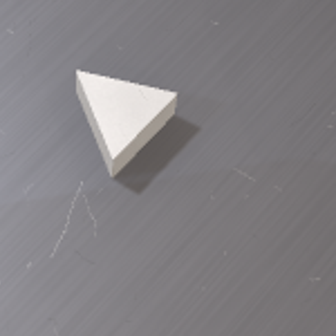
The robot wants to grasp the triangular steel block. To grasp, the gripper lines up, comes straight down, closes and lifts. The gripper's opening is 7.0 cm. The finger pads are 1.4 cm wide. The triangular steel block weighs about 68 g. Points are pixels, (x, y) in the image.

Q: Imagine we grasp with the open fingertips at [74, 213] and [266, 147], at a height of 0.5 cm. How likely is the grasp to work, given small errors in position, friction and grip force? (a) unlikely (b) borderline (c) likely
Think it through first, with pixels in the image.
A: Way in: clear.
Between the pads: nothing. They close 0.2 cm to the side of it.
Answer: a
